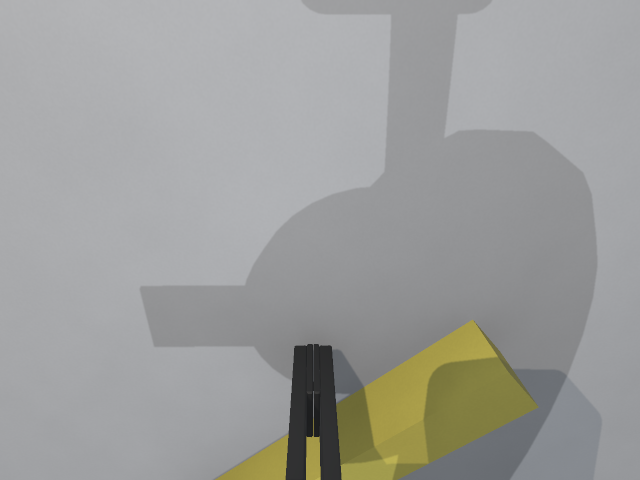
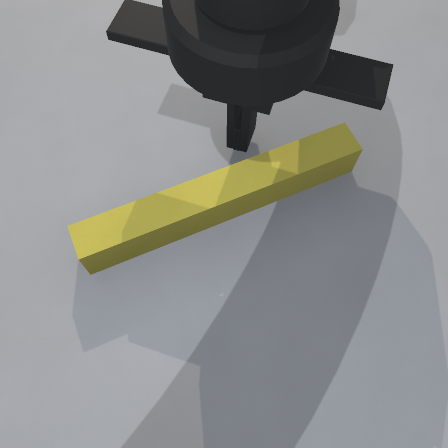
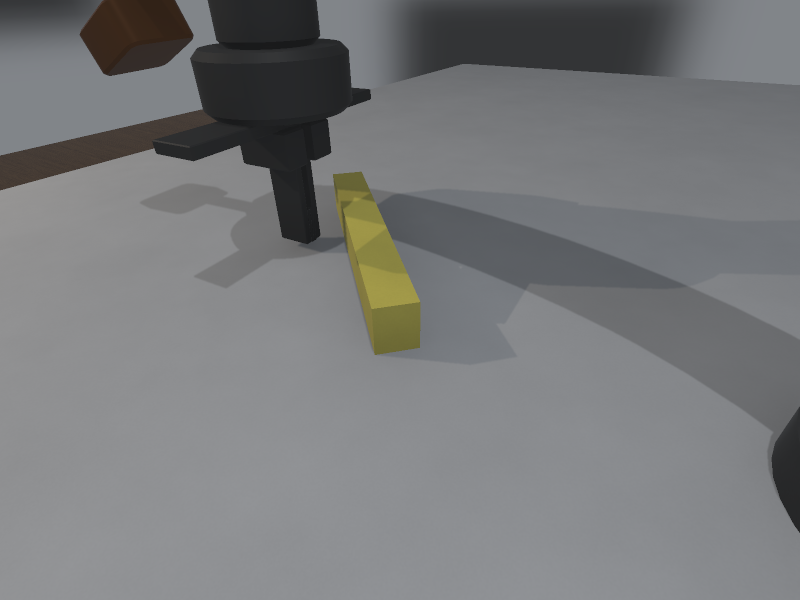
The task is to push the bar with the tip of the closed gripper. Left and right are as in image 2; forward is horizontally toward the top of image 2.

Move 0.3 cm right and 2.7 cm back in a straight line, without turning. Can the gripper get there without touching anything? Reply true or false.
false
